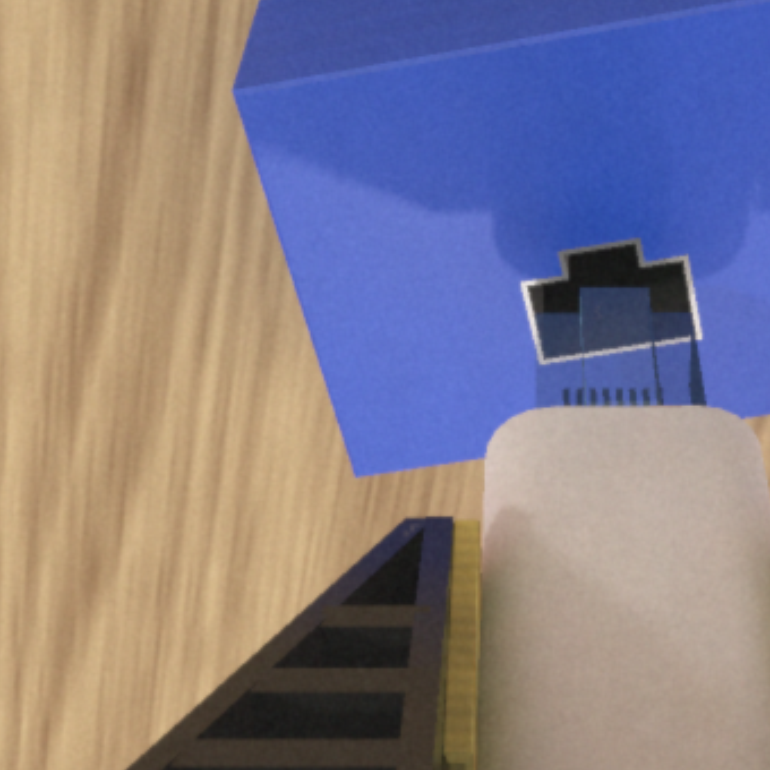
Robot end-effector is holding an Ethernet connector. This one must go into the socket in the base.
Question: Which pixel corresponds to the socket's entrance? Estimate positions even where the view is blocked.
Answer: [612, 310]
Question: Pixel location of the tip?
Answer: [612, 348]
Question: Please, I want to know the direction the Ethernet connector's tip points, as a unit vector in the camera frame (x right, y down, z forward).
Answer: [0.00, -0.51, 0.86]
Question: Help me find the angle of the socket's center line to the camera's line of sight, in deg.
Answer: 34°
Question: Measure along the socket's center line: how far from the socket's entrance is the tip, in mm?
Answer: 5.0 mm
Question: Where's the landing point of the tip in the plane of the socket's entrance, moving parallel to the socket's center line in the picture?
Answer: [610, 311]
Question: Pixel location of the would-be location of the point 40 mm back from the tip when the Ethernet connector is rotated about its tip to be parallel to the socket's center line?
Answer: [640, 762]
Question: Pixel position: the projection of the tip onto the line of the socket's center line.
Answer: [614, 348]
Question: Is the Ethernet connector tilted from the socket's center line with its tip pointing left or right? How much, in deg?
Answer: 0°
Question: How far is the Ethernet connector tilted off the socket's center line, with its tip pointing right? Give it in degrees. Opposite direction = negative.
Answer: 0
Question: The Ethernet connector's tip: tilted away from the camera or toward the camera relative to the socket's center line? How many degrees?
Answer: Away, 2°
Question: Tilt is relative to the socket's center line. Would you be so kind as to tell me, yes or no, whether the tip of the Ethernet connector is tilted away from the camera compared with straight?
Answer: Yes
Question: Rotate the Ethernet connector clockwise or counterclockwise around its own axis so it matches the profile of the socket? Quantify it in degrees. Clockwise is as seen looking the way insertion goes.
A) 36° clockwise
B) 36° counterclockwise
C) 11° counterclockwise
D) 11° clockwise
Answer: C
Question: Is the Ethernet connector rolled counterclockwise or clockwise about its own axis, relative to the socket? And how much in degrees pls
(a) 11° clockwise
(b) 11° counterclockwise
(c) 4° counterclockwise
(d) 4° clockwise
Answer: a
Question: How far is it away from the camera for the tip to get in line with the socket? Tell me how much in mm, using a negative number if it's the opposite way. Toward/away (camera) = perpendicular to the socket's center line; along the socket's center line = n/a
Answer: 0.0
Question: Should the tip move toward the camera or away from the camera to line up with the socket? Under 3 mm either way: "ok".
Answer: ok
